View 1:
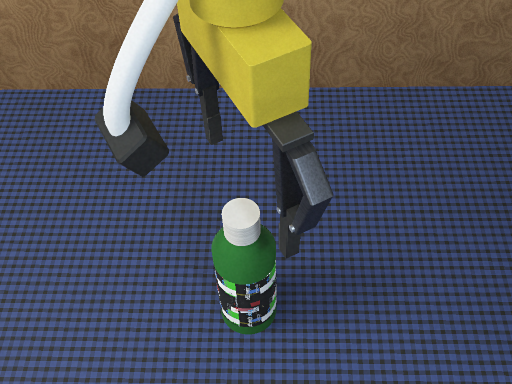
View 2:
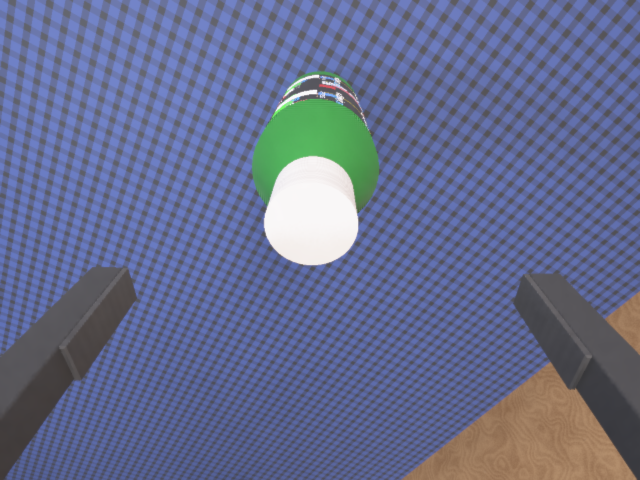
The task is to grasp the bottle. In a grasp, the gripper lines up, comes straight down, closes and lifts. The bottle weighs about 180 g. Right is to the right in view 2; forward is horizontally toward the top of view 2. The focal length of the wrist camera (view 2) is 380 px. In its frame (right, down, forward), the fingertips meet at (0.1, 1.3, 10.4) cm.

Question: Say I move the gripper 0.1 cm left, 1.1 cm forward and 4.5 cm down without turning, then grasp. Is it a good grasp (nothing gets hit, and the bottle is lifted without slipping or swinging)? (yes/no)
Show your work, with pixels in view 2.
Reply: Open fingertips: (177, 182) and (468, 186)
Their height above the table: 12.2 cm
Way in: clear.
The fingers overlap it by 2.9 cm from their tips.
Width at the pads: 3.2 cm
Once gripped, the pads press on it about 30° from head-on.
Weight: about 180 g
Center of mass: (317, 142), 0.2 cm horizontally from the middle of where it's gripped
The pads can hold that.
Answer: yes
